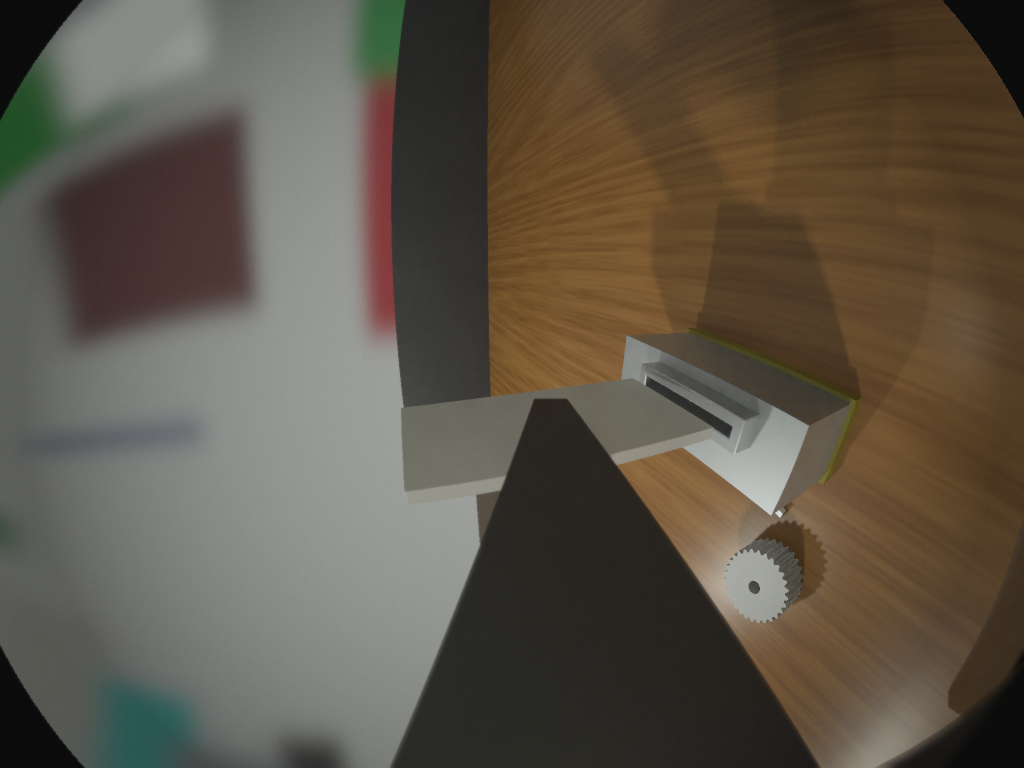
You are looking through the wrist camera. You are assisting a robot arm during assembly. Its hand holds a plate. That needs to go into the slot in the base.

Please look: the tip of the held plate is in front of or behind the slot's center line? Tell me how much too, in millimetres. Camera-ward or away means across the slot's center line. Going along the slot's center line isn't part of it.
2.5 mm behind
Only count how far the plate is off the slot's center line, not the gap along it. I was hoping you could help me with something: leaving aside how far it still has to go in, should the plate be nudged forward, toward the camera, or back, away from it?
forward
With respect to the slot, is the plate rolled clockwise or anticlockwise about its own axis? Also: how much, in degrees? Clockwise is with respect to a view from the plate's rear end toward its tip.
1 degree anticlockwise
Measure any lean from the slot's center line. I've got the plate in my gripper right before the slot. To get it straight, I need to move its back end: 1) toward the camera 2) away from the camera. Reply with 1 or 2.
1
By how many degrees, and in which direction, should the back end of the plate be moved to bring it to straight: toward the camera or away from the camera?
2°, toward the camera
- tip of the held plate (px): (668, 404)
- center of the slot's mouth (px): (683, 403)
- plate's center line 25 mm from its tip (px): (615, 414)
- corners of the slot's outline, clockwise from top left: (646, 375), (731, 426), (728, 438), (644, 385)
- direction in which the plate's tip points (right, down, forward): [0.96, -0.11, 0.27]
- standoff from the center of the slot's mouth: 5.9 mm
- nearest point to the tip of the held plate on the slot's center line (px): (672, 405)
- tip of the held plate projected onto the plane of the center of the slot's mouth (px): (678, 402)
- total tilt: 2 degrees
